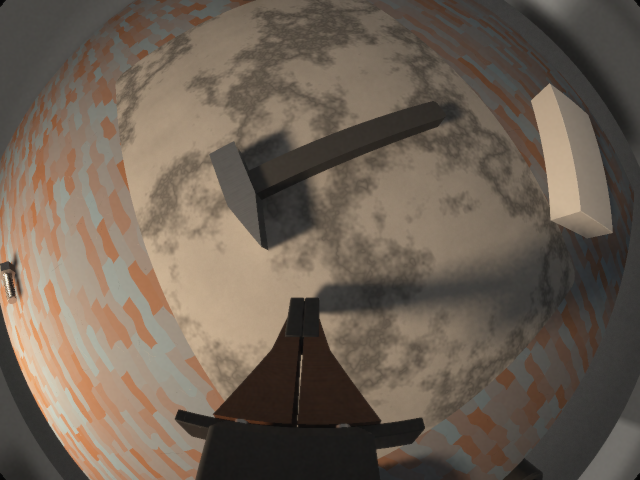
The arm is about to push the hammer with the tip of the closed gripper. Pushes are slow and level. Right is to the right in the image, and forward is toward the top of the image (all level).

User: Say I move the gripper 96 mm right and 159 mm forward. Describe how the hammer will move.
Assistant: It slides, and turns counterclockwise by about 10° (seen from above).

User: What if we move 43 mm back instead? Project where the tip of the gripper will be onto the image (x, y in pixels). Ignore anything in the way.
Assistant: (305, 369)
